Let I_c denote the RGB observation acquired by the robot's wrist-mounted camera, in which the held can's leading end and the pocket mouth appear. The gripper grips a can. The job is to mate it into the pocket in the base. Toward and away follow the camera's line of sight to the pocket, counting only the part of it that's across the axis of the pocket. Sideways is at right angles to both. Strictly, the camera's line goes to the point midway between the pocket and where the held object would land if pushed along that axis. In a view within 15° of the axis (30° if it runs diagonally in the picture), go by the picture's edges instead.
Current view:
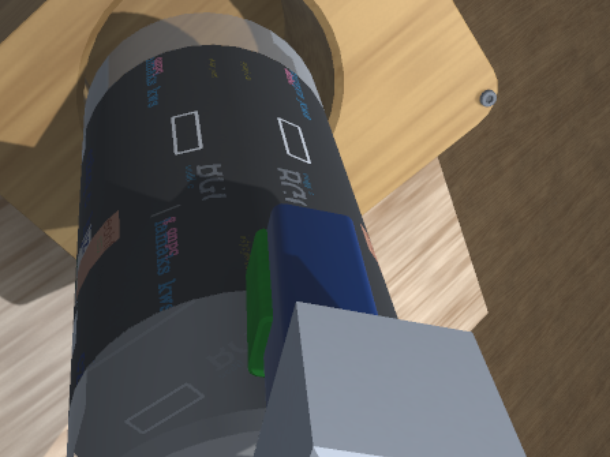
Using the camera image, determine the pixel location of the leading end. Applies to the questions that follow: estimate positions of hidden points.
(203, 123)
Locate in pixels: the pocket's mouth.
(214, 99)
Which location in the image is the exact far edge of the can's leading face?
(245, 204)
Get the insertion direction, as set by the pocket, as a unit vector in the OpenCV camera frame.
[-0.23, -0.56, 0.80]
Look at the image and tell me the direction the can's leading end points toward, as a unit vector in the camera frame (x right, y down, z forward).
[-0.13, -0.68, 0.72]
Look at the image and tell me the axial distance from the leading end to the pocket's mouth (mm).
9.1 mm
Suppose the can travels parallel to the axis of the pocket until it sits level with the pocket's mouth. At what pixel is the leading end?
(198, 111)
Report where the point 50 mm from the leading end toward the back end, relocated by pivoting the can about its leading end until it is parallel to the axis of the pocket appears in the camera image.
(242, 209)
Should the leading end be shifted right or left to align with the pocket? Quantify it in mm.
right, 5.4 mm
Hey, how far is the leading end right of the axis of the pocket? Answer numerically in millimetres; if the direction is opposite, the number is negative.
-5.4
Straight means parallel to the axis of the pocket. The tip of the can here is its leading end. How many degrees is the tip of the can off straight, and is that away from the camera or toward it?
6°, toward the camera
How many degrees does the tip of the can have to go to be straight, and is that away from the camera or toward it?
6°, away from the camera
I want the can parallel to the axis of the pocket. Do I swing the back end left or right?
right
